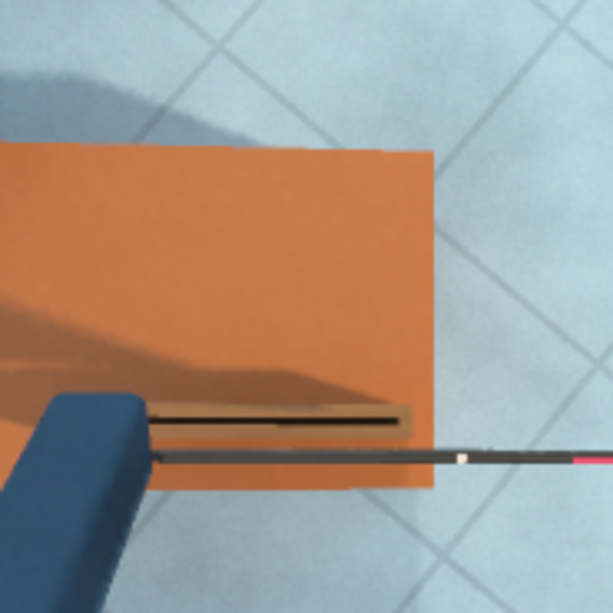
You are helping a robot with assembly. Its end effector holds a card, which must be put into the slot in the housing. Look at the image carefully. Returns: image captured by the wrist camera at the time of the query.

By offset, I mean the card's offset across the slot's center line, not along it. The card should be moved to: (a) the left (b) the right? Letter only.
a
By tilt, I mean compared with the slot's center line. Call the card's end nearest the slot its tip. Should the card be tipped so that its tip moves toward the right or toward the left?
Its tip should move toward the right.
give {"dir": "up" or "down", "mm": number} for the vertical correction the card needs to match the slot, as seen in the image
{"dir": "up", "mm": 5}
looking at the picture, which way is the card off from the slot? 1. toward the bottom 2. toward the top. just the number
1
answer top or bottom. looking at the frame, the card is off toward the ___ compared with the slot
bottom
